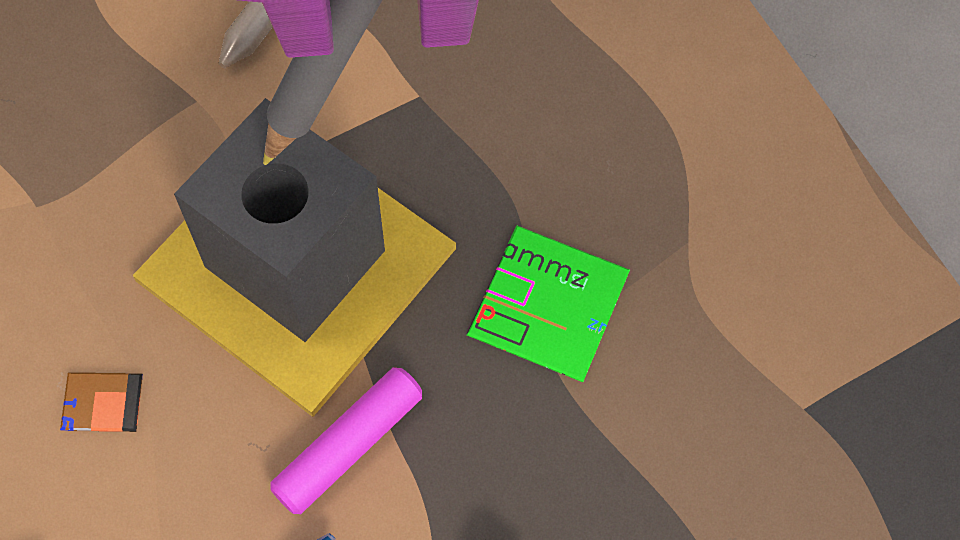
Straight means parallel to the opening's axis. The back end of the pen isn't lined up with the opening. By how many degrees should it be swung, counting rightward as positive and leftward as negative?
-21°
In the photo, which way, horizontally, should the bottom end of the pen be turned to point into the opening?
Right
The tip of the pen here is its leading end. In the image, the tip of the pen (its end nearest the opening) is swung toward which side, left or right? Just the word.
left
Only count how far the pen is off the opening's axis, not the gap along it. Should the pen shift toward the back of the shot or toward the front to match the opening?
Toward the front
